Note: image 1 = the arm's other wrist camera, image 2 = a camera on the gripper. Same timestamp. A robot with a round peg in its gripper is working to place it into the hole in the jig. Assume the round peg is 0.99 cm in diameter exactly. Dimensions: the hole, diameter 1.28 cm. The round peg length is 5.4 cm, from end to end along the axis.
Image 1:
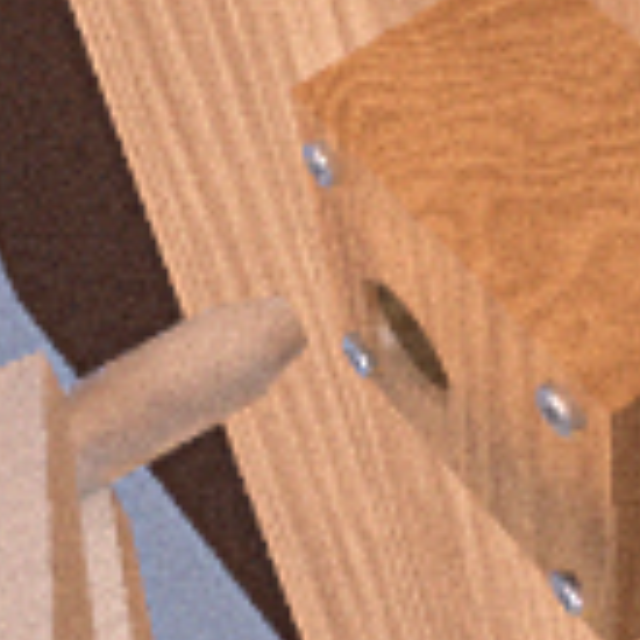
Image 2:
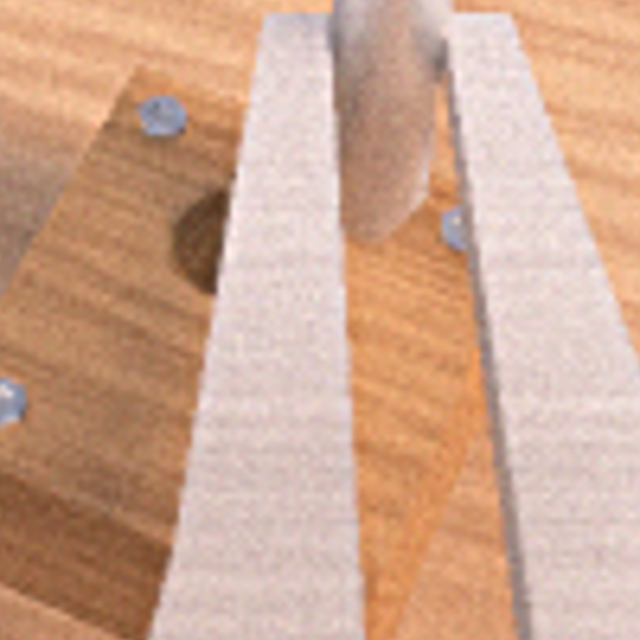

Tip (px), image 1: [292, 320]
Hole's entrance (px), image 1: [406, 341]
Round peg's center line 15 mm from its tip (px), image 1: [155, 397]
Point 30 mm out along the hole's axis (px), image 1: [153, 497]
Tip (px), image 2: [369, 217]
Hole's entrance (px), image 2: [238, 236]
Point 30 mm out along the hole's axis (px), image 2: [236, 54]
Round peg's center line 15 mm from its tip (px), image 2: [379, 120]
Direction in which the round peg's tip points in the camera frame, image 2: [-0.02, 0.71, 0.71]
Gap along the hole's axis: 11.3 mm
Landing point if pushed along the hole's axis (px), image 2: [364, 281]
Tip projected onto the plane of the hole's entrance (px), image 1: [391, 260]
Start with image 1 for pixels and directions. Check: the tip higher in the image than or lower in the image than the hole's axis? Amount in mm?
7.5 mm higher
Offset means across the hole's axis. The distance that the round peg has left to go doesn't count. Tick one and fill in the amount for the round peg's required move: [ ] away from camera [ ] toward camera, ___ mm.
Away from camera, 11.0 mm
